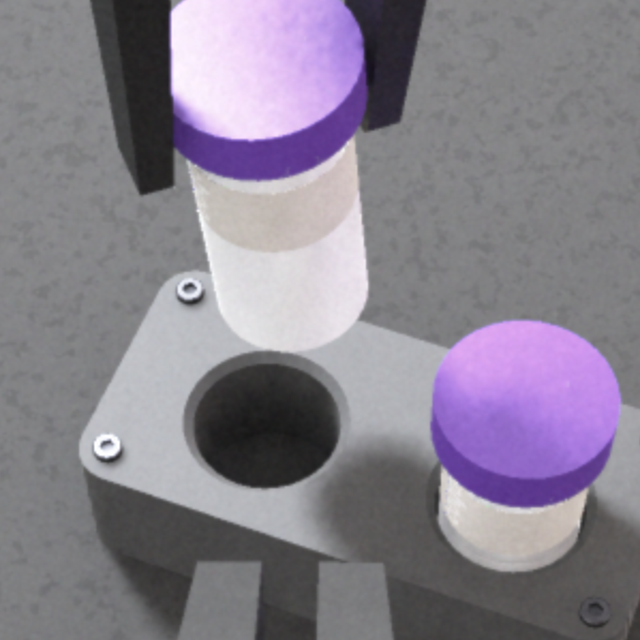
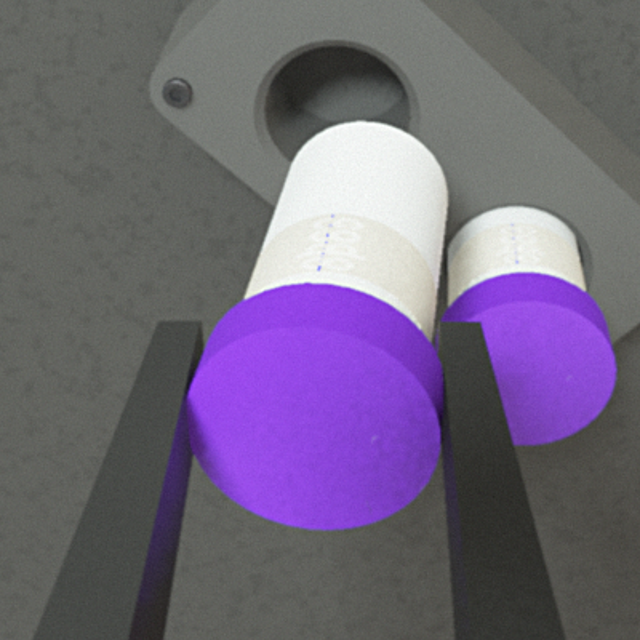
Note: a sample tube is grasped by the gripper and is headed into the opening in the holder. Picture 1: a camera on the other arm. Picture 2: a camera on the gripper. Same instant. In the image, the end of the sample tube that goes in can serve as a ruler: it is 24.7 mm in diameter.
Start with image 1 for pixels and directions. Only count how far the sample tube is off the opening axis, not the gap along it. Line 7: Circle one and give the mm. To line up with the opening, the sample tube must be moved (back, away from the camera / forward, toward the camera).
Forward, toward the camera, 4.5 mm
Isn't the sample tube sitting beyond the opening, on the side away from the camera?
Yes
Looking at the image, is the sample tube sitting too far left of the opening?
No
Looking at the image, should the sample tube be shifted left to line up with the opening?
Yes
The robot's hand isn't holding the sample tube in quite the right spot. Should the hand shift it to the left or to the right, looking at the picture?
It should shift it to the left.
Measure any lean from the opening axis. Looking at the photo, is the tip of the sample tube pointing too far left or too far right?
It's pointing too far right.
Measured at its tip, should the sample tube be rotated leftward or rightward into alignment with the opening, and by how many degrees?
Leftward, 4°
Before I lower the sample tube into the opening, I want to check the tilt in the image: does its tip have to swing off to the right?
No
